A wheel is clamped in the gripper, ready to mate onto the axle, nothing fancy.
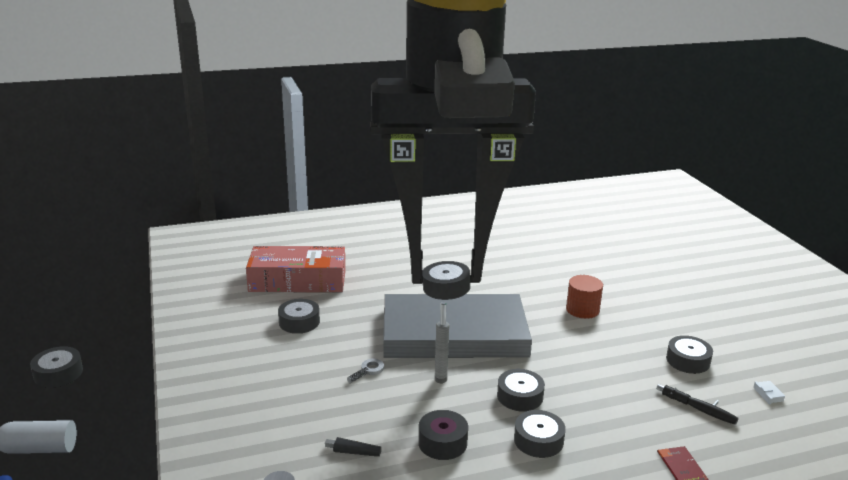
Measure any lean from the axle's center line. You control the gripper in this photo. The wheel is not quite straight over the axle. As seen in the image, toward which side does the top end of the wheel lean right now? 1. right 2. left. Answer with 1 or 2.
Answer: 2

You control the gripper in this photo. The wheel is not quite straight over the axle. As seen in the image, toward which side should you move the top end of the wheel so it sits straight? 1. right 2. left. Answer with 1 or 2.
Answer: 1

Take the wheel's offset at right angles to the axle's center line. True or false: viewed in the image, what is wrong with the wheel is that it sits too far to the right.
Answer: True
